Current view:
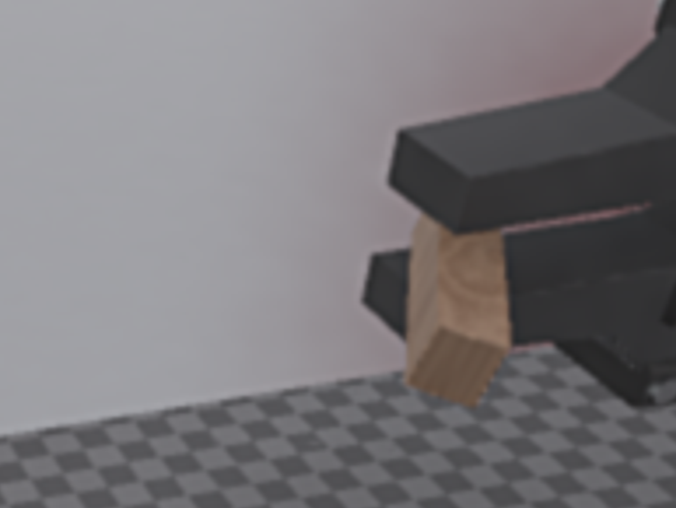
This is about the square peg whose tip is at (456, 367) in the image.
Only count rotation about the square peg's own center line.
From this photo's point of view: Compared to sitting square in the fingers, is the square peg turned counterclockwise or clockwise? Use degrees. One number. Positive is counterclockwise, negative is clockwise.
-13
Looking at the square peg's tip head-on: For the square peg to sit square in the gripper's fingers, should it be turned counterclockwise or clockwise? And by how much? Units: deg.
Counterclockwise, 13 degrees
